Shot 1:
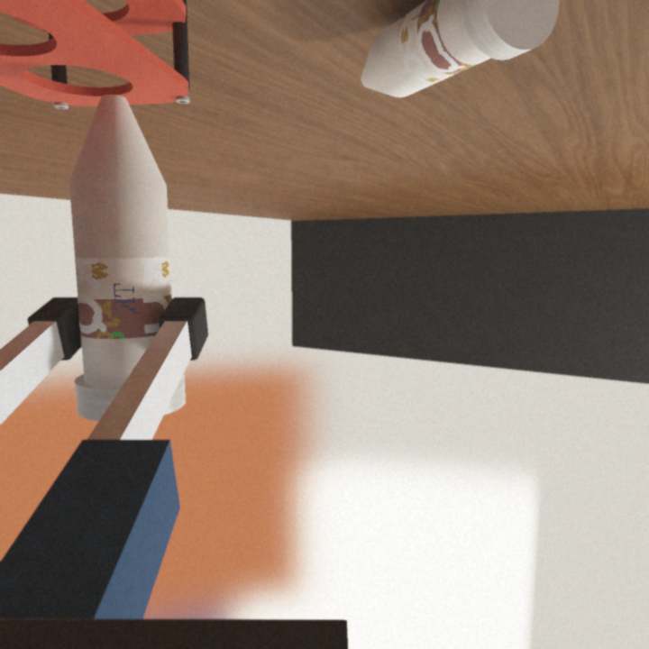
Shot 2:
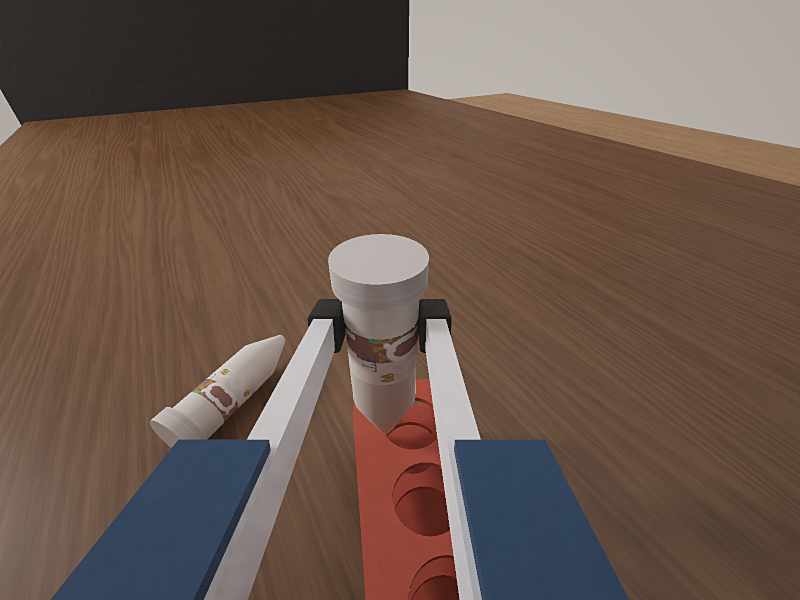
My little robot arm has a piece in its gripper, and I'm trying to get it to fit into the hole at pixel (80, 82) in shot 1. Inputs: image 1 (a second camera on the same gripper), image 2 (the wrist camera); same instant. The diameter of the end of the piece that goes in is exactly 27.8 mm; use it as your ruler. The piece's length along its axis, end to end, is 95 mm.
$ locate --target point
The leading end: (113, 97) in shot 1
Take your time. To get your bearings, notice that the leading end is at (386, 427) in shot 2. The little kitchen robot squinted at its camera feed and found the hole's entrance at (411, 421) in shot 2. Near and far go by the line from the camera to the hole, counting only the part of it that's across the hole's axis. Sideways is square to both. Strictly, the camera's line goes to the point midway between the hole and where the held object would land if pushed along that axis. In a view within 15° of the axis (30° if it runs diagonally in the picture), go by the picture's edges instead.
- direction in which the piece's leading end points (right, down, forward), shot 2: [0.00, 0.80, 0.59]
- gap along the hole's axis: 6.7 mm

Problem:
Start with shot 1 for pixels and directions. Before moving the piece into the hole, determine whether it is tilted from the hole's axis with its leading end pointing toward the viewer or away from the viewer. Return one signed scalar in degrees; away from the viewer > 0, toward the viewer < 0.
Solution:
-1
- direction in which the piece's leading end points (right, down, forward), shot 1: [0.00, -0.99, -0.16]
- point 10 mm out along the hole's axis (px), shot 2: (412, 409)
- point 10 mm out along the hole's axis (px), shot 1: (82, 115)
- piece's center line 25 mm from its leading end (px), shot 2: (384, 393)
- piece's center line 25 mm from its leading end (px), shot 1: (119, 184)
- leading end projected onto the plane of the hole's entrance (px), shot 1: (112, 73)

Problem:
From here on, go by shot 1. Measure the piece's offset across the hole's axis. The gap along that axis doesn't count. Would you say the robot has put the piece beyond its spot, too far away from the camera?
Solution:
No

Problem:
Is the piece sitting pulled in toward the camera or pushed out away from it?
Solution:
Pulled in toward the camera, 11.9 mm.
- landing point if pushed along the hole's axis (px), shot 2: (386, 434)

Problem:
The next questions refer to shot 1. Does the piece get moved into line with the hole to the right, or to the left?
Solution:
left

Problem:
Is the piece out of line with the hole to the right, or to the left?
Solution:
right
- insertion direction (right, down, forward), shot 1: [0.00, -0.99, -0.14]

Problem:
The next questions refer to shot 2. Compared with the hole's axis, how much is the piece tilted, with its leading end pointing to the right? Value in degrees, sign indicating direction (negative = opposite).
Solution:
0

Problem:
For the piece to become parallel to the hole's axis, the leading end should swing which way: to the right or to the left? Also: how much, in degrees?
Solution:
0°

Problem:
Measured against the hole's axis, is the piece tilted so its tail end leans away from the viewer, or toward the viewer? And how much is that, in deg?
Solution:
away, 1°

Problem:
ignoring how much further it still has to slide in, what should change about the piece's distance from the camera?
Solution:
make it farther
